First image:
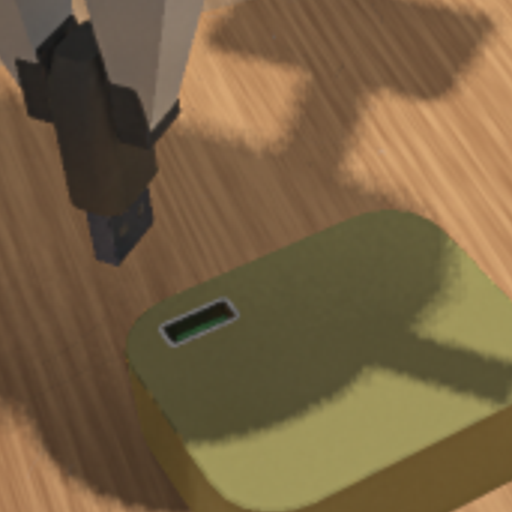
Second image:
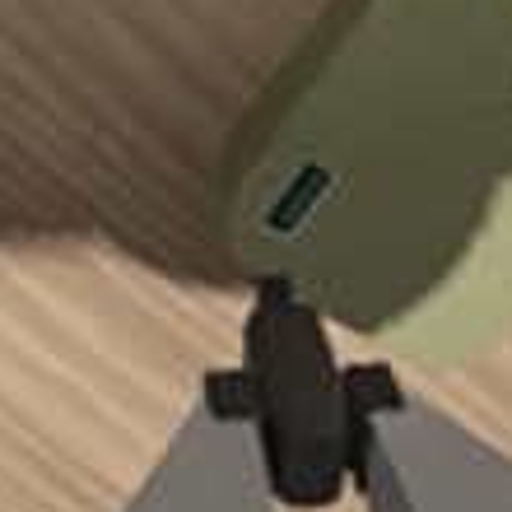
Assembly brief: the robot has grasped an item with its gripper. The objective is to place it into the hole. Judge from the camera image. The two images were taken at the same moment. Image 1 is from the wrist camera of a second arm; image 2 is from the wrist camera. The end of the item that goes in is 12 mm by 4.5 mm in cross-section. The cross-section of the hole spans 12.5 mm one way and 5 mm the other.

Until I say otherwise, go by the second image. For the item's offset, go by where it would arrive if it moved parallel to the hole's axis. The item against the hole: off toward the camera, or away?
away
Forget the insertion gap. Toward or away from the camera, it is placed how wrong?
Too far away from the camera
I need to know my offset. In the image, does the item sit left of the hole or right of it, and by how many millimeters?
Left of it, 8 mm
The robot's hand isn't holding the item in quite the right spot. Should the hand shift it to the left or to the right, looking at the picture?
It should shift it to the right.
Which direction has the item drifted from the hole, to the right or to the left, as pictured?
It has drifted to the left.
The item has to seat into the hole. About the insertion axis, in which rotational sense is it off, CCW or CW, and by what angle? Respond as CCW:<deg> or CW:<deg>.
CCW:34
